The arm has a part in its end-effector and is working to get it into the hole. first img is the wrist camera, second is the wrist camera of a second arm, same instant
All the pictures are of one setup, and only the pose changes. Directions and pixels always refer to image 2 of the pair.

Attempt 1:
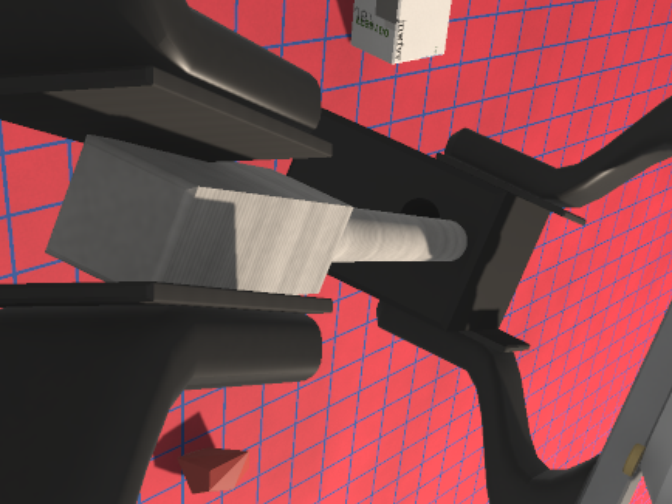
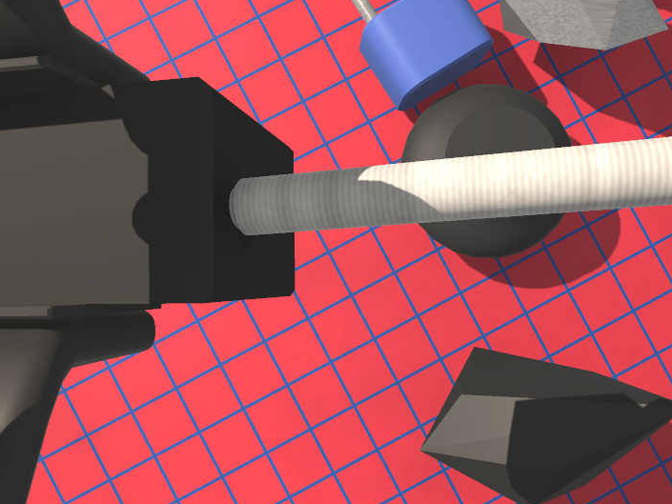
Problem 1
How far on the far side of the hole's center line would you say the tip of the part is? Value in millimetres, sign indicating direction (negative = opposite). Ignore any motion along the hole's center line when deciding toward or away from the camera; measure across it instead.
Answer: -6
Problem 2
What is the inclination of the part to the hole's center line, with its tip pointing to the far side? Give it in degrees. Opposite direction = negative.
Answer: 2
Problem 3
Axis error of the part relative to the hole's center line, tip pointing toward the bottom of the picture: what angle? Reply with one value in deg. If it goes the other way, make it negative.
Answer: 2
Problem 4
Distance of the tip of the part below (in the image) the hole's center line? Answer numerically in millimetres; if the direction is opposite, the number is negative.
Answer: -2
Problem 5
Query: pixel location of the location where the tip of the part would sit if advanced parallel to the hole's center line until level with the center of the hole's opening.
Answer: (225, 208)

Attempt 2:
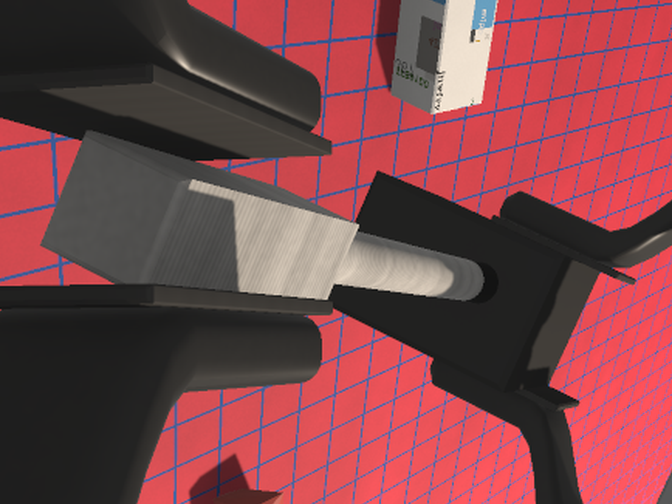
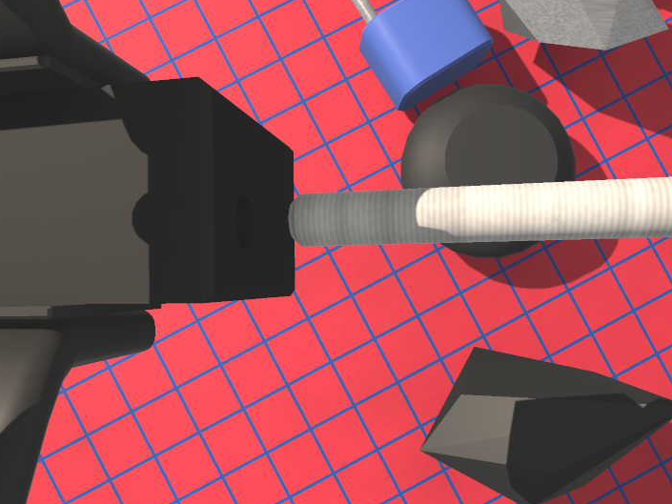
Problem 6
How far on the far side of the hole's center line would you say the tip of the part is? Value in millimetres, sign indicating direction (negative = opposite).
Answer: 0
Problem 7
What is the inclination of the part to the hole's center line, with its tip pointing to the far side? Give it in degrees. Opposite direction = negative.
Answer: 0
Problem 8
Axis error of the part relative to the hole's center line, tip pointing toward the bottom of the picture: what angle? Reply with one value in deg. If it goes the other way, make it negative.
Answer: 0
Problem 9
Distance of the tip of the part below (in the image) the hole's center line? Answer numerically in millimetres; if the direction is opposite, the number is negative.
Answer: 0
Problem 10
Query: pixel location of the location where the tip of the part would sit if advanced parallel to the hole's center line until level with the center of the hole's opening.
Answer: (244, 222)

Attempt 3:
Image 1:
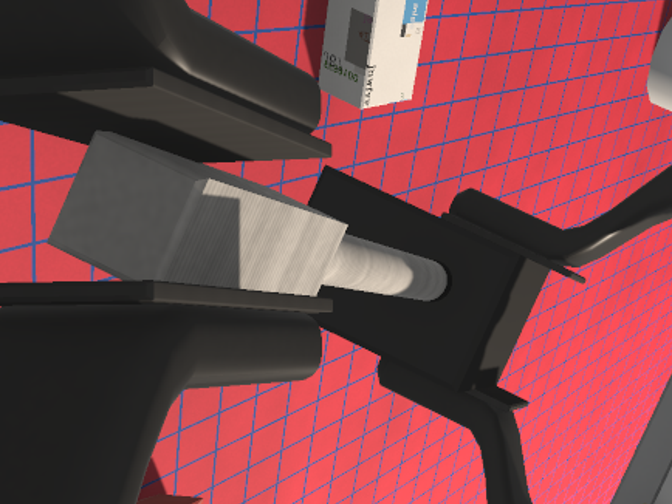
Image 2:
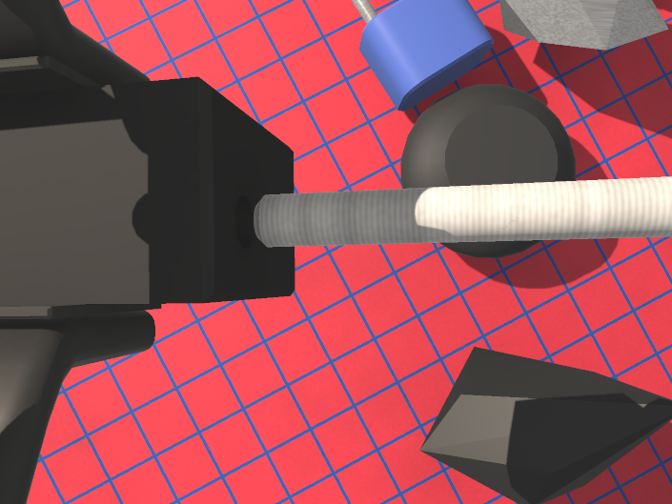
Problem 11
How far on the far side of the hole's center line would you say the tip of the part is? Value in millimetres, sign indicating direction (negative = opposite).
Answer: 0
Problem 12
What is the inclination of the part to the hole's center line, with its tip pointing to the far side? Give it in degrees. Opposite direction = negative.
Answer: 0
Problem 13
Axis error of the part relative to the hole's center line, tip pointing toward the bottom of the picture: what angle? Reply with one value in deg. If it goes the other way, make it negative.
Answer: 0
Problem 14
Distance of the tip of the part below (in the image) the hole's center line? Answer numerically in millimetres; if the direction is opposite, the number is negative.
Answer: 0
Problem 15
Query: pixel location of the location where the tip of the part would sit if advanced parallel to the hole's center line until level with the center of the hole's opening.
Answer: (244, 221)
